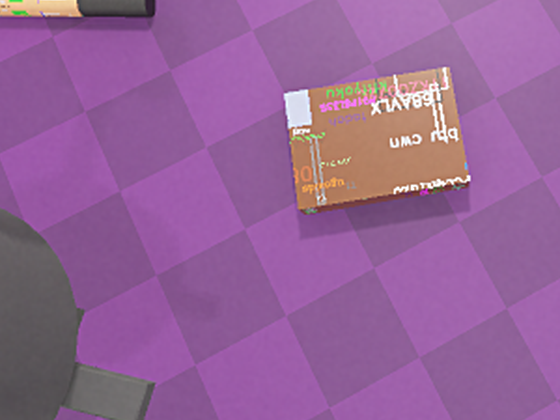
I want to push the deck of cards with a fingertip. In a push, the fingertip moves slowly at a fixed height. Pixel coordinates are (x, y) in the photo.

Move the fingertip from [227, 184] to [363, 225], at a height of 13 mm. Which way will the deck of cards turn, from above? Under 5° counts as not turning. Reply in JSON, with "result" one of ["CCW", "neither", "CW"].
{"result": "CCW"}

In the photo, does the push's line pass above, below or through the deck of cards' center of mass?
Below it

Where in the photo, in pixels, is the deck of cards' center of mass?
[377, 140]

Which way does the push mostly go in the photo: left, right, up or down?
right
